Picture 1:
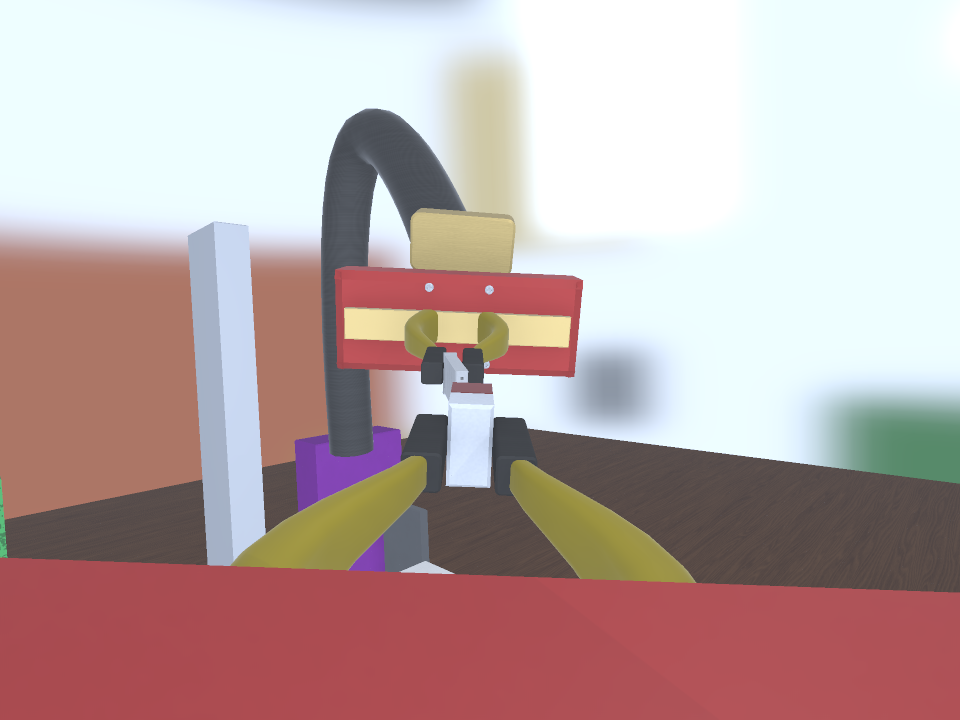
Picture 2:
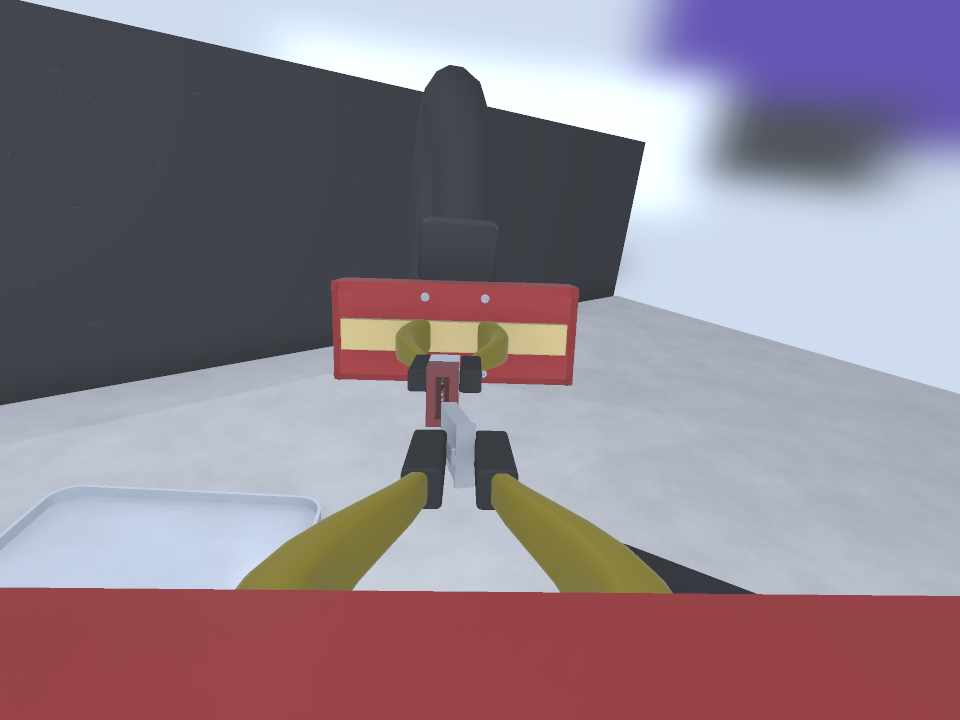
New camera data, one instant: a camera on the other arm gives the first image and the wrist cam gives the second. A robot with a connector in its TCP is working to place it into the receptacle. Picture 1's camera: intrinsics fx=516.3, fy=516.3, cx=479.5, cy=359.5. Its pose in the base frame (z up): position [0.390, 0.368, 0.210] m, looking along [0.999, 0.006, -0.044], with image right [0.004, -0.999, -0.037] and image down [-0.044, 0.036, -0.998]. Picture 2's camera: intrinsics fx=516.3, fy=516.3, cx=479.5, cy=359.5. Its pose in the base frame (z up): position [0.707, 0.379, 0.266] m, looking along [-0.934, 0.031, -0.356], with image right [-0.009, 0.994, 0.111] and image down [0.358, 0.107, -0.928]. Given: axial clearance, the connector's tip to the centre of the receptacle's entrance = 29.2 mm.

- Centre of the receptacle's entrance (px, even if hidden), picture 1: [470, 418]
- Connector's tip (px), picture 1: [461, 392]
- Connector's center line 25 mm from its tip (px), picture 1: [449, 373]
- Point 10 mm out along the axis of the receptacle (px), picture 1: [471, 409]
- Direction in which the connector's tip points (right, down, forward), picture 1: [0.22, 0.24, -0.95]
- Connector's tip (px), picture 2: [448, 426]
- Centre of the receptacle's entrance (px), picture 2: [441, 398]
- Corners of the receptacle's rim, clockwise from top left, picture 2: [434, 376], [449, 377], [448, 419], [434, 419]
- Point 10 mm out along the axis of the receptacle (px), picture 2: [439, 407]
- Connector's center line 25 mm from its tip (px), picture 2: [464, 455]
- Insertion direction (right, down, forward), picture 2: [-0.01, -0.22, 0.98]
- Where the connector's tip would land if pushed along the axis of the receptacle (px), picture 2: [452, 397]
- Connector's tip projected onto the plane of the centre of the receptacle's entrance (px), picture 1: [458, 416]

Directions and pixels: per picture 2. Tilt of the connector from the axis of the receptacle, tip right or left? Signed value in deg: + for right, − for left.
-12

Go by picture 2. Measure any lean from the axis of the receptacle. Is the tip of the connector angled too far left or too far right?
Too far left

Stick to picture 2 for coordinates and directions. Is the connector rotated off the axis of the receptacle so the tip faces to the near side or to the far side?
Far side

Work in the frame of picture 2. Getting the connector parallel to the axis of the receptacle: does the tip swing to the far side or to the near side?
Near side

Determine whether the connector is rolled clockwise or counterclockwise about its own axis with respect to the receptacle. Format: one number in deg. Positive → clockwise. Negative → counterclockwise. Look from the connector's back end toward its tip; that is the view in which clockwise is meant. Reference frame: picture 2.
1
